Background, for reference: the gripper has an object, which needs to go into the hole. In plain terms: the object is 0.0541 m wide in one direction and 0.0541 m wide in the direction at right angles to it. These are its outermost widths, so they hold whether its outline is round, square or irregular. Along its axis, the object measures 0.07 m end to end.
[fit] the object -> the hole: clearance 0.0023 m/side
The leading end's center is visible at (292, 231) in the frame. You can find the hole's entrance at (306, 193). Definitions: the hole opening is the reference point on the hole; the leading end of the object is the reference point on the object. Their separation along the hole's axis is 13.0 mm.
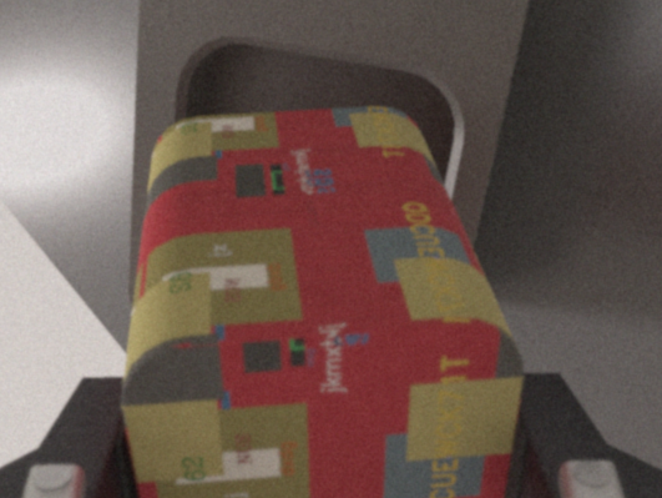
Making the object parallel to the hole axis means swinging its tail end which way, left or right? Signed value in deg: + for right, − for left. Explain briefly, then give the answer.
Leading end at (292, 231)
50 mm back along its center line: (313, 389)
If it were straight, that would be at (224, 340)
The difference has a component of 84.9 px right
At about 6.05 px/mm, that's 84.9 / 6.05 = 14.0 mm
Its tail end leans asin(14.0 / 50) = 16° that way, so its leading end points left
Answer: -16
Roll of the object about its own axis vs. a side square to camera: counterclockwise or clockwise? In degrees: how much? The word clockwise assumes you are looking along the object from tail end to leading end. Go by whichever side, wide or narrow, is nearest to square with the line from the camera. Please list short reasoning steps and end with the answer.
Across its leading end, its midline runs from (162, 239) to (419, 223)
Square to the camera, that would run from (164, 249) to (419, 213)
So it's rolled about 5° clockwise
Answer: clockwise, 5 degrees
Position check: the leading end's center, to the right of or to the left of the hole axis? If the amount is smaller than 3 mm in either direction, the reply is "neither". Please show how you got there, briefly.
Leading end at (292, 231), hole at (306, 193)
Gap along the axis ≈ 13.0 mm
Pushed straight in, it lands at (304, 211)
Its miss has a component of 1.7 px left
Scale that way ≈ 4.42 px/mm
Offset = 1.7 / 4.42 = 0.4 mm
Answer: neither
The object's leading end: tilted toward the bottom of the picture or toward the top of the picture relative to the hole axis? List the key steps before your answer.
Leading end at (292, 231)
50 mm back along its center line: (313, 389)
If it were straight, that would be at (224, 340)
The difference has a component of 48.4 px toward the bottom of the picture
At about 5.42 px/mm, that's 48.4 / 5.42 = 8.9 mm
Its tail end leans asin(8.9 / 50) = 10° that way, so its leading end points toward the top of the picture
Answer: up
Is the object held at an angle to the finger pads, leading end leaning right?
no
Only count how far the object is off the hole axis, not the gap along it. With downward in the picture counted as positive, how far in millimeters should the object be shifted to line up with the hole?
-4.1 mm
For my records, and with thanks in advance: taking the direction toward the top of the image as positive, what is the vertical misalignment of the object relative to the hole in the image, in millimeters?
-4.1 mm
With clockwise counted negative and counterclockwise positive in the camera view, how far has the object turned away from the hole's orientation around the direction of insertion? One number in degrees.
+8°
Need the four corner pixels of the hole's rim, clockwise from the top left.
(188, 36), (465, 83), (413, 336), (172, 285)
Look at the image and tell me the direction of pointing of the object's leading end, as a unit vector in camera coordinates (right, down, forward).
[-0.08, -0.58, 0.81]
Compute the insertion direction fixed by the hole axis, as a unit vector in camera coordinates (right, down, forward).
[0.20, -0.41, 0.89]
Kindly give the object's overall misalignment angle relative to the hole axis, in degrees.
19 degrees
